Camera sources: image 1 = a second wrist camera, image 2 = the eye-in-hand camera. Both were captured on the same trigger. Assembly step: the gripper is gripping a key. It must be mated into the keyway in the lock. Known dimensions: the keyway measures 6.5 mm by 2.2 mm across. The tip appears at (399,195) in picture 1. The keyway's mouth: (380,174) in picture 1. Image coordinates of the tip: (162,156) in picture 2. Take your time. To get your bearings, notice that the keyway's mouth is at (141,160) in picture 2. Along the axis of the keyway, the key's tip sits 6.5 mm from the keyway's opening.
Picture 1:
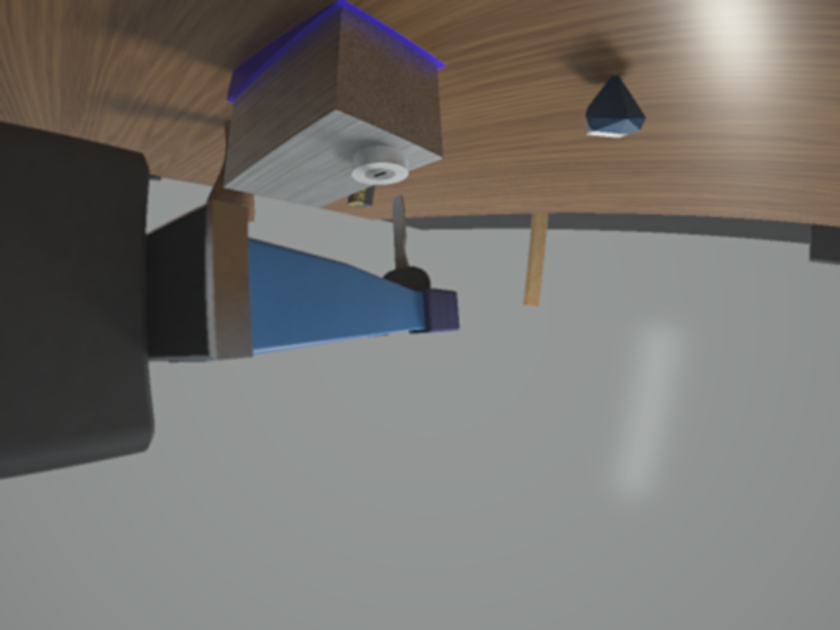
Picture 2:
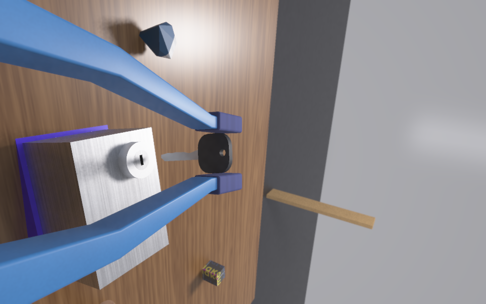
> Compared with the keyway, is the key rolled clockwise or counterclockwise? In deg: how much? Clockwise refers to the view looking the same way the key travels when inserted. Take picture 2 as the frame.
Unclear from this view: somewhere between 34° clockwise and 4° clockwise. I'd look again from closer, or from another side.

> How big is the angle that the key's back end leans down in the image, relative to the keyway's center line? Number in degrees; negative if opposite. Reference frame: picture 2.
-3

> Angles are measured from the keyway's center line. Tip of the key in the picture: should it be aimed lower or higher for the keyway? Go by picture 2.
higher

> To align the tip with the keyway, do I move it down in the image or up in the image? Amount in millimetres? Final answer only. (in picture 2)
down, 2.6 mm

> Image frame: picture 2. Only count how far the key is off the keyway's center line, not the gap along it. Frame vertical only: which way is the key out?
Toward the top
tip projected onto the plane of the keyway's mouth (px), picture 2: (154,156)
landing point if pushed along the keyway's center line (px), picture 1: (399,181)
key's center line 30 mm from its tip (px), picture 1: (403,265)

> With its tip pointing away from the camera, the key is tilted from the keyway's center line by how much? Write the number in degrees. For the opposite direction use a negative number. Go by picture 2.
+4

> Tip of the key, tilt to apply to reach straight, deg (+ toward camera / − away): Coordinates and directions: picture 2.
4°
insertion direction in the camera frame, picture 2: [-0.87, -0.01, 0.50]
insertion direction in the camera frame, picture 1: [-0.04, -1.00, 0.07]
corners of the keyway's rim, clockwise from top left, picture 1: (372,176), (383,171), (387,172), (376,177)
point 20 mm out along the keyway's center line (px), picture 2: (165,160)
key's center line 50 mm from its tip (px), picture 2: (226,152)
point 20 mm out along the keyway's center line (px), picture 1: (380,222)

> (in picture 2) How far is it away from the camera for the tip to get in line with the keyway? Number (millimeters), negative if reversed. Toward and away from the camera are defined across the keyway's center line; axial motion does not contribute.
-10.9

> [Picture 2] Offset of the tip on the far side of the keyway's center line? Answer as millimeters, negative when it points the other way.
+10.9

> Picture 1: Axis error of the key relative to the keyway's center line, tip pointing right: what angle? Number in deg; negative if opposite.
-1
